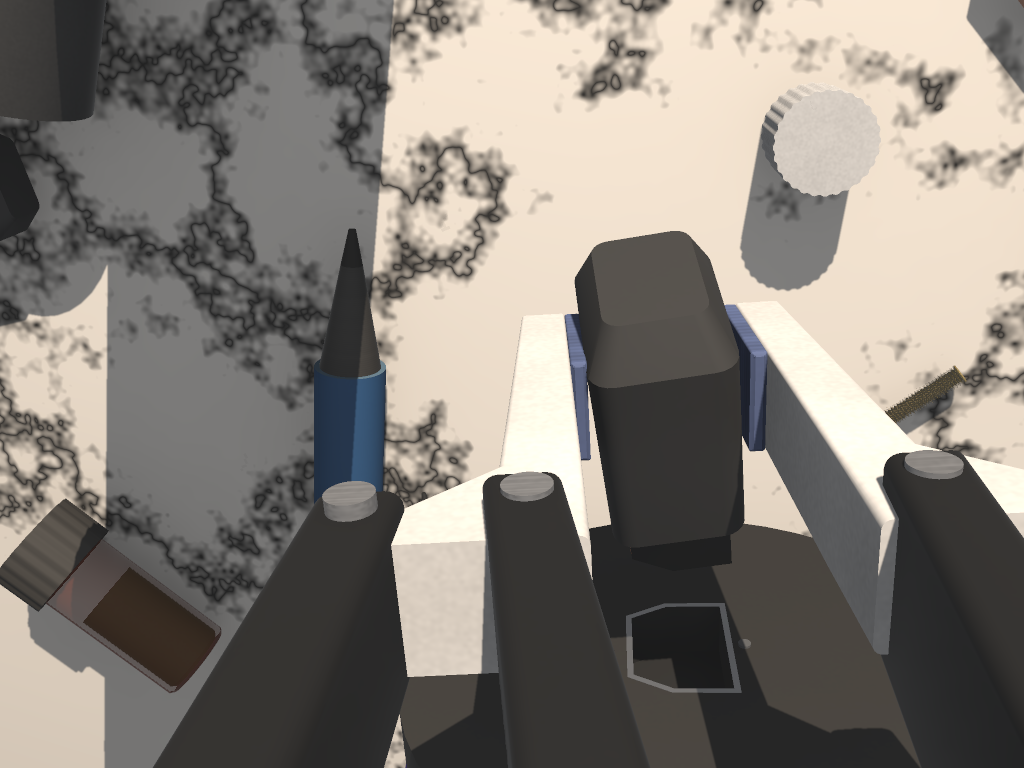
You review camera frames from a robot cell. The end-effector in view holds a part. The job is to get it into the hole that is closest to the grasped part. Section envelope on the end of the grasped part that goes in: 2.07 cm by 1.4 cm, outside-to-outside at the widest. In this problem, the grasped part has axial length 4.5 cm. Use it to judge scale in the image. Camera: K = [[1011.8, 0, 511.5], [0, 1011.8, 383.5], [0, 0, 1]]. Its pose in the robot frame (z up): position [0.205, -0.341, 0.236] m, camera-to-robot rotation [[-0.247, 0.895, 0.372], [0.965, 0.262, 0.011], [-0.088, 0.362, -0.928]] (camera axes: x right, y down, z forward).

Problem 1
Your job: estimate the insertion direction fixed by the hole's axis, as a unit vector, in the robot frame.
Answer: [0.95, 0.31, 0.00]
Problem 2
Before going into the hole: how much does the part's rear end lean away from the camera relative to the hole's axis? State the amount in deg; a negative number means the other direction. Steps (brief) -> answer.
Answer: If it were straight, the part would be seen about 61° from end-on
It's seen about 41° from end-on
Its rear end leans 61 - 41 = 20° closer to the camera, so its tip points farther from the camera
Answer: -20
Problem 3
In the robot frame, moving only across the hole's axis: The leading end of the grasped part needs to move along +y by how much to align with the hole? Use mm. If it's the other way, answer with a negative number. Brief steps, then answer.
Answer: Move right ≈ 0.8 mm, along [-0.31, 0.95, 0.06]
Move farther from the camera ≈ -1.8 mm, along [-0.02, 0.05, -1.00]
y: 0.8 × 0.95 + -1.8 × 0.05 = 0.7 mm
Answer: 0.7
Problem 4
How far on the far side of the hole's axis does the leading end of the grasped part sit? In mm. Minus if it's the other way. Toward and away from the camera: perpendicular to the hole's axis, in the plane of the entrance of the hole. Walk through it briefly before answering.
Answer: Tip at (672, 516), hole at (679, 645)
Gap along the axis ≈ 21.9 mm
Pushed straight in, it lands at (673, 638)
Its miss has a component of 6.6 px farther from the camera
Scale that way ≈ 3.76 px/mm
Offset = 6.6 / 3.76 = 1.8 mm
Answer: 1.8
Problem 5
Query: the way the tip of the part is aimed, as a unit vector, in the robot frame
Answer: [0.86, 0.37, -0.35]
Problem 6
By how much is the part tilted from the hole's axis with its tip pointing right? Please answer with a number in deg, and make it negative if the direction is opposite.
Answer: 3
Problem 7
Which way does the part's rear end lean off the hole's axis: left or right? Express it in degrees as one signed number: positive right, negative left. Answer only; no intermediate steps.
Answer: -3
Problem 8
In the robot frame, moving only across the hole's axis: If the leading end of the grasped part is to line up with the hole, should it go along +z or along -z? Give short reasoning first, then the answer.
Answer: Move right ≈ 0.8 mm, along [-0.31, 0.95, 0.06]
Move farther from the camera ≈ -1.8 mm, along [-0.02, 0.05, -1.00]
z: 0.8 × 0.06 + -1.8 × -1.0 = 1.8 mm
Answer: +z
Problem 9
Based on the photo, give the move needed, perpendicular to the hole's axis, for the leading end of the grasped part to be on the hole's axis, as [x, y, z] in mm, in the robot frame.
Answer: [-0.2, 0.7, 1.8]
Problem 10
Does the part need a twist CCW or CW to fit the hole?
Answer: It needs a 4° twist CW.
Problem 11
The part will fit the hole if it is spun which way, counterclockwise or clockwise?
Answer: clockwise
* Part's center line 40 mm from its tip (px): (650, 308)
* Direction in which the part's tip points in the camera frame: [0.17, 0.74, 0.65]
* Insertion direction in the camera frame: [0.07, 0.93, 0.36]
